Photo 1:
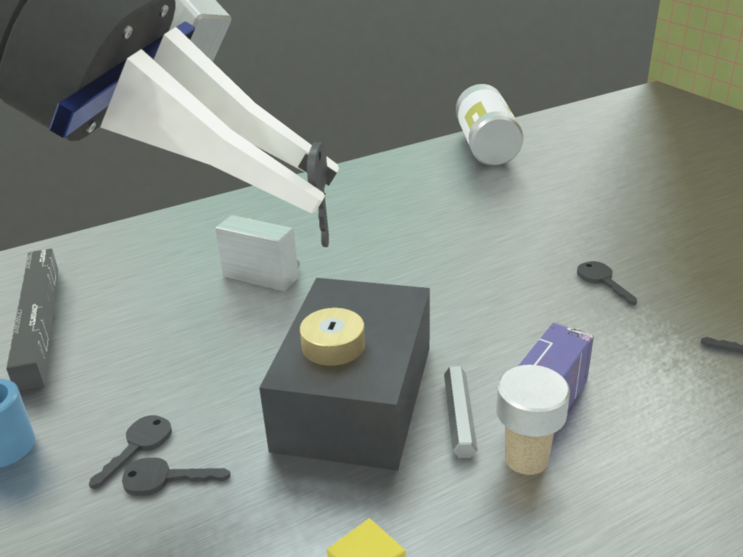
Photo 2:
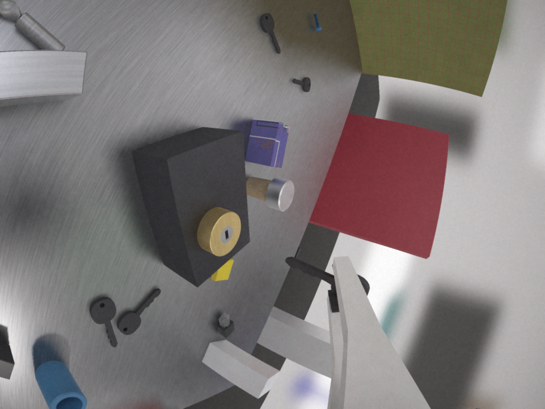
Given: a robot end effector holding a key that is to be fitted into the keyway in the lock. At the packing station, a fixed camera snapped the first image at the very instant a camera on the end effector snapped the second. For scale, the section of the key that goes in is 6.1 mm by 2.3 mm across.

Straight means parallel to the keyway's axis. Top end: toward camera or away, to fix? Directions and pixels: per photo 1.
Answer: away
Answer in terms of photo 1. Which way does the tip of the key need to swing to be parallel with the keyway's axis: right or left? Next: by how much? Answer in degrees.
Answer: Left, 2°
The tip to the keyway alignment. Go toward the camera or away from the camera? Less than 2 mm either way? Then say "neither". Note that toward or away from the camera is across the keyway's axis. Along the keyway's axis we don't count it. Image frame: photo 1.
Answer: neither
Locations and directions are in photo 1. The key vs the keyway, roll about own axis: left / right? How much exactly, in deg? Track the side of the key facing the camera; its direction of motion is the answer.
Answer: Hard to tell from this view: somewhere between 10° left and 22° right. I'd look again from closer, or from another side.
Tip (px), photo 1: [325, 246]
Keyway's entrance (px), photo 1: [331, 325]
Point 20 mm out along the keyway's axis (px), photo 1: [329, 290]
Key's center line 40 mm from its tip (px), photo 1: [317, 167]
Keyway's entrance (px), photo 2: [226, 234]
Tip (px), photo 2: [286, 259]
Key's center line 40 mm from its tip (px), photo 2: [351, 288]
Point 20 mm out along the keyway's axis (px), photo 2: [251, 245]
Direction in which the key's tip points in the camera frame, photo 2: [-0.84, -0.33, 0.42]
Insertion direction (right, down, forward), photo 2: [-0.85, -0.26, 0.46]
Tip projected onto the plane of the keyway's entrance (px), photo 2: [226, 234]
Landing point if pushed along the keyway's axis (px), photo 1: [331, 326]
